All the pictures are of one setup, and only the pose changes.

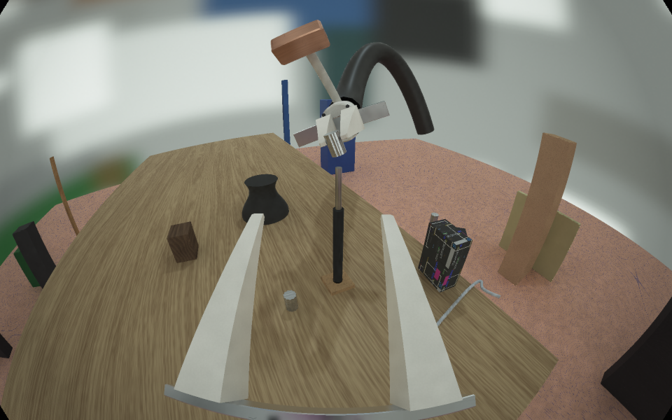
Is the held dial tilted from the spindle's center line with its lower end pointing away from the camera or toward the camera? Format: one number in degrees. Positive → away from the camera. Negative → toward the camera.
-0.4

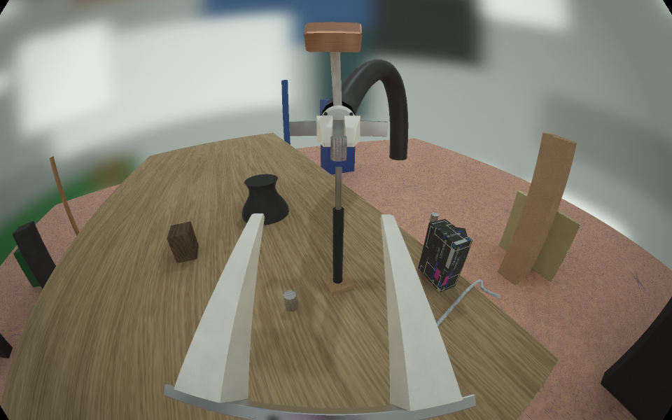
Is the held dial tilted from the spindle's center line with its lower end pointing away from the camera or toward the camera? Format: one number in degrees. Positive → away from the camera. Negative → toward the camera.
0.0
